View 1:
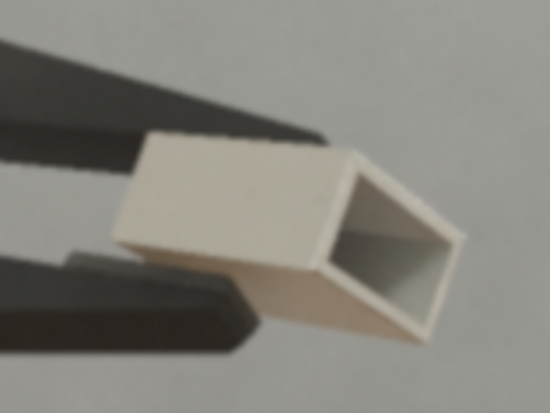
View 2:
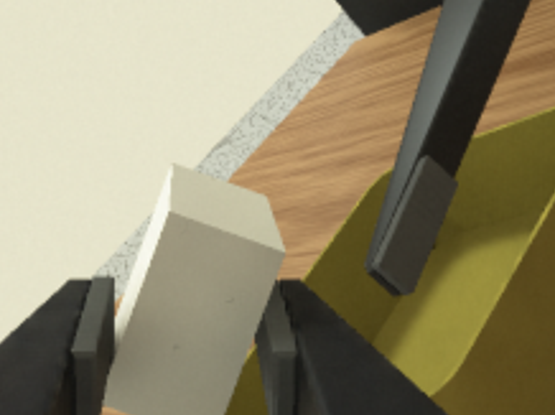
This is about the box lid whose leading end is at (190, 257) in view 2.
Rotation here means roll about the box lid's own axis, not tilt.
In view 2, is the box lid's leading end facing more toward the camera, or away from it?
Away

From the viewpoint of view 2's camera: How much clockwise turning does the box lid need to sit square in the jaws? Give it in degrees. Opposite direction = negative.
-20

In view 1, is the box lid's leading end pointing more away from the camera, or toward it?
Toward
